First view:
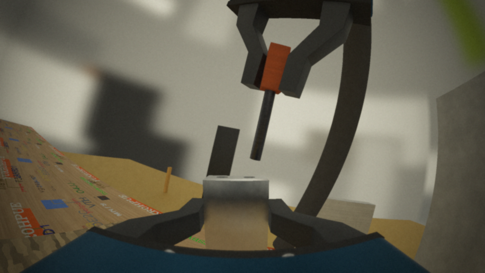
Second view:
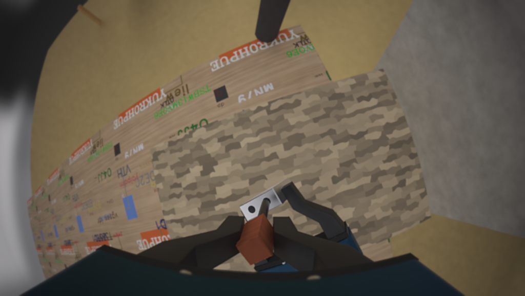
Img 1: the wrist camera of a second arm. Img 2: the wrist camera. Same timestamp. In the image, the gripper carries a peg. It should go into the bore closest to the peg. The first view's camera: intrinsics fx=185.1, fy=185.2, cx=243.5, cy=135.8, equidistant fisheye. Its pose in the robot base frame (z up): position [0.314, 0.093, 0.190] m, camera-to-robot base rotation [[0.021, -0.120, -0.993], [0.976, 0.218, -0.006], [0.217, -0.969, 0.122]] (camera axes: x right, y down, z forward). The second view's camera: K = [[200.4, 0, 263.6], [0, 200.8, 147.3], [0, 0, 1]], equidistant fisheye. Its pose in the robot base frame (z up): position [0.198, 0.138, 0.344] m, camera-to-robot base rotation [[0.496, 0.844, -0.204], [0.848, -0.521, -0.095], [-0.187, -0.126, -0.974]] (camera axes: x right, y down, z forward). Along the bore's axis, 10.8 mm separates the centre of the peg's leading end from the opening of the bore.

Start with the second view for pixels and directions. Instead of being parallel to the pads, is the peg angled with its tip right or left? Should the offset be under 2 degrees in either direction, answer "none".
right
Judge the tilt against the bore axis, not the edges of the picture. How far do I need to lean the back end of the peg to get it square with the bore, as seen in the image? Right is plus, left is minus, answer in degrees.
-15.8°
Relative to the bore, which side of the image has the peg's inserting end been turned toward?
Left
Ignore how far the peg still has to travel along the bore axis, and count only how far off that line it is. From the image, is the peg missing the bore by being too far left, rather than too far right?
No
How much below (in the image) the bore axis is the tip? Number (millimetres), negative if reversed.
-1.5
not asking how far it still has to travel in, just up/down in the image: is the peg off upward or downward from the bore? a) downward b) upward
b
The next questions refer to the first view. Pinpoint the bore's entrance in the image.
(249, 177)
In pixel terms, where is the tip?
(255, 159)
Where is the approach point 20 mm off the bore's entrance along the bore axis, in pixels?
(249, 143)
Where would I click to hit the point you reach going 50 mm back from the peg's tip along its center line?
(273, 77)
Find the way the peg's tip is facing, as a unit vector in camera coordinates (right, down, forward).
[-0.22, 0.97, 0.08]
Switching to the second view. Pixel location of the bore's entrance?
(266, 201)
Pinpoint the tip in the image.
(265, 203)
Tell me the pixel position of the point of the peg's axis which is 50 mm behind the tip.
(258, 232)
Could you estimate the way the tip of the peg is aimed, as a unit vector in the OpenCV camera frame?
[0.08, -0.05, 1.00]
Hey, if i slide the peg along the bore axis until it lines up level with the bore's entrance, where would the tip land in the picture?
(270, 200)
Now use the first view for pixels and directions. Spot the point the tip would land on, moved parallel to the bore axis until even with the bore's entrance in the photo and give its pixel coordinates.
(255, 177)
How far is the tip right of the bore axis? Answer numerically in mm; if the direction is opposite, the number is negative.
3.4
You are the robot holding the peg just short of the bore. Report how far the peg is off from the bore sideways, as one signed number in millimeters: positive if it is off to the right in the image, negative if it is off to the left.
+3.4 mm
